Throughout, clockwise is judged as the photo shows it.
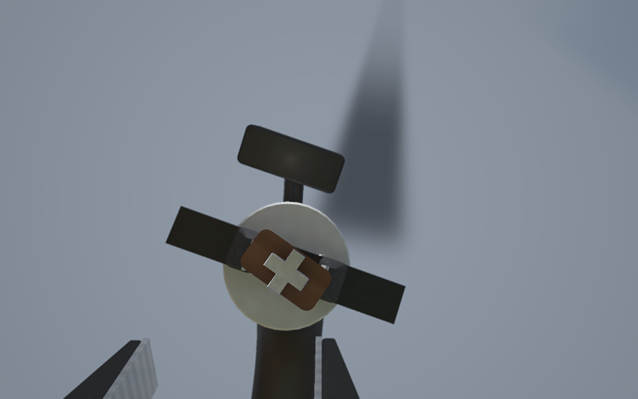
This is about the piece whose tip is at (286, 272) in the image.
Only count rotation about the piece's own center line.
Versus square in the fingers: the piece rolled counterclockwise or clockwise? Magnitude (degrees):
clockwise, 15°
